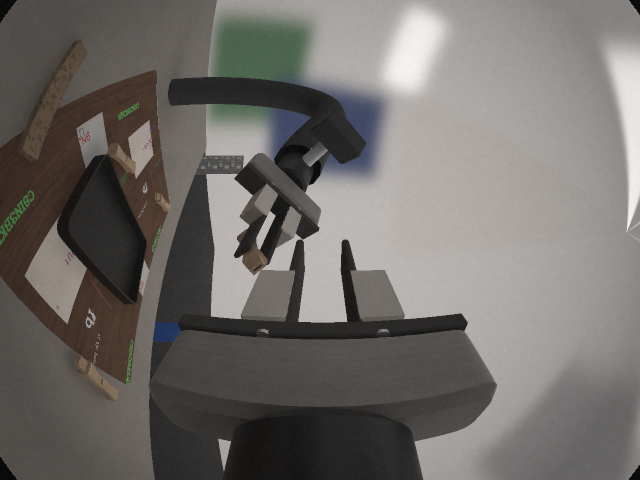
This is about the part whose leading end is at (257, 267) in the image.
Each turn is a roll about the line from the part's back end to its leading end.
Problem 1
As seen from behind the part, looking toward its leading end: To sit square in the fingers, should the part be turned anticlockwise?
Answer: no

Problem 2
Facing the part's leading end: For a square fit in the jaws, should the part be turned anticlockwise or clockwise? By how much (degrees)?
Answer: 12° anticlockwise
